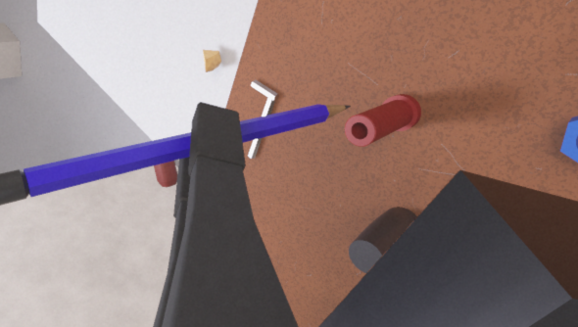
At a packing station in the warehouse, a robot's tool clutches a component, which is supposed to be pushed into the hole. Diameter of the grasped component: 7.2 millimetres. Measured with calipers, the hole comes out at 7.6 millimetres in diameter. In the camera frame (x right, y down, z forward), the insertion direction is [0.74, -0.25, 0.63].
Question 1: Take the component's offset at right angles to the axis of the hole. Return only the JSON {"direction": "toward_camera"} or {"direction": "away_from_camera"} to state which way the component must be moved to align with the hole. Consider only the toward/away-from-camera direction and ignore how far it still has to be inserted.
{"direction": "away_from_camera"}
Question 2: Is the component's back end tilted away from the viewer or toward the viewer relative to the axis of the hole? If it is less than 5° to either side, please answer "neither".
Away
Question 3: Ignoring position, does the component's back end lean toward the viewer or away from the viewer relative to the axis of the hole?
Away
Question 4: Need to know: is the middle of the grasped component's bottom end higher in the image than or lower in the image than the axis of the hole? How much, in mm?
Higher, 11.0 mm
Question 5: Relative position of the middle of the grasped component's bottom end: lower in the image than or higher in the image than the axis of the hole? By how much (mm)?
Higher, 11.0 mm
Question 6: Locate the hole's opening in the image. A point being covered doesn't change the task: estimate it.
(359, 130)
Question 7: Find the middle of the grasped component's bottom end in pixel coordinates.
(349, 106)
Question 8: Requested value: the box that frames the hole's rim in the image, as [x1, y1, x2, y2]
[351, 122, 367, 139]
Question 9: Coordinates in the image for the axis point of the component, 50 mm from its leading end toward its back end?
(253, 129)
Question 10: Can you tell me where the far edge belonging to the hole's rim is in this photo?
(351, 133)
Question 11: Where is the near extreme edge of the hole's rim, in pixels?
(367, 128)
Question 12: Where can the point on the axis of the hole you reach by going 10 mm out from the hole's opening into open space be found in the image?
(347, 136)
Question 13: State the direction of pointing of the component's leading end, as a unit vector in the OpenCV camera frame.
[0.83, -0.21, 0.51]
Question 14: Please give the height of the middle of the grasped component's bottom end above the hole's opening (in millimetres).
11.6 mm
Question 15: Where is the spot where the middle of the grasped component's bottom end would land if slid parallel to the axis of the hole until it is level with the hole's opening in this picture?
(363, 101)
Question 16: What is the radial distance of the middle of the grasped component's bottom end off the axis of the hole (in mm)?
13.1 mm
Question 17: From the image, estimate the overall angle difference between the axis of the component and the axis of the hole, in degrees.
9°
